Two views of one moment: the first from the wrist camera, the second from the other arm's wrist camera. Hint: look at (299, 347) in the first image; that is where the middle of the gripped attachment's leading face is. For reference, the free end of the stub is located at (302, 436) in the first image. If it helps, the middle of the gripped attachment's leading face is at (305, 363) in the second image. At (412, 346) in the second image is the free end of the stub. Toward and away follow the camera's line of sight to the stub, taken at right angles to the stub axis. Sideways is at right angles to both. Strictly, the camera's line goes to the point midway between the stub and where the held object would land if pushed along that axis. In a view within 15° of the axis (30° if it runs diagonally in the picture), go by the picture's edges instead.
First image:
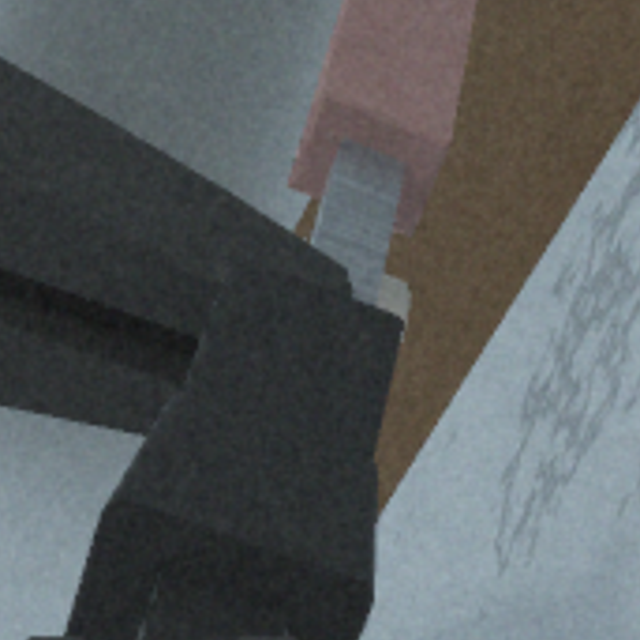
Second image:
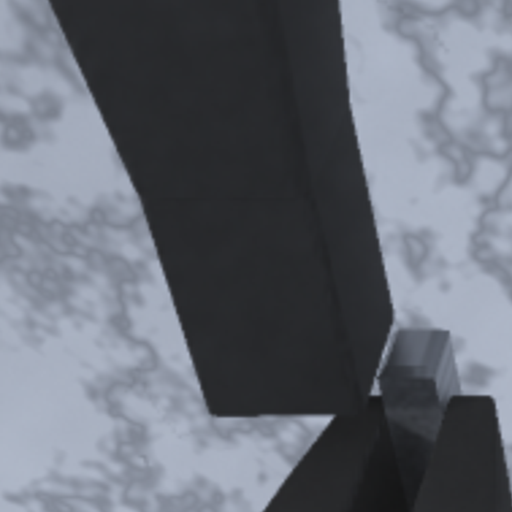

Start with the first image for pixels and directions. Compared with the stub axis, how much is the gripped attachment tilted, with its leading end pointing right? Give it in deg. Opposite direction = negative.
1.1
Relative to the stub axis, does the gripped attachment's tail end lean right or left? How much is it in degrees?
Left, 1.1 degrees
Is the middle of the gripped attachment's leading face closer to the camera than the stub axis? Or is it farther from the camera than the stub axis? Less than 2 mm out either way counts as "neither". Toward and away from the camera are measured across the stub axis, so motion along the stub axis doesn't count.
Closer
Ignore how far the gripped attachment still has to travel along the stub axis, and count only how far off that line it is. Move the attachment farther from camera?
Yes
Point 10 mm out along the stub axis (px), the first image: (288, 494)
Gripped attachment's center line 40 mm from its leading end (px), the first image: (221, 606)
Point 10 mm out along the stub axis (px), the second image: (393, 259)
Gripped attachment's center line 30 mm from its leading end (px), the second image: (229, 74)
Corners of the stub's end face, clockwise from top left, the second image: (399, 328), (438, 328), (426, 365), (385, 365)
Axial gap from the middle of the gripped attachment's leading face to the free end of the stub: 0.4 mm
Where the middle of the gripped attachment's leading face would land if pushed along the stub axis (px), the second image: (306, 367)
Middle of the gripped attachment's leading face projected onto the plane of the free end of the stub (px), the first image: (299, 345)
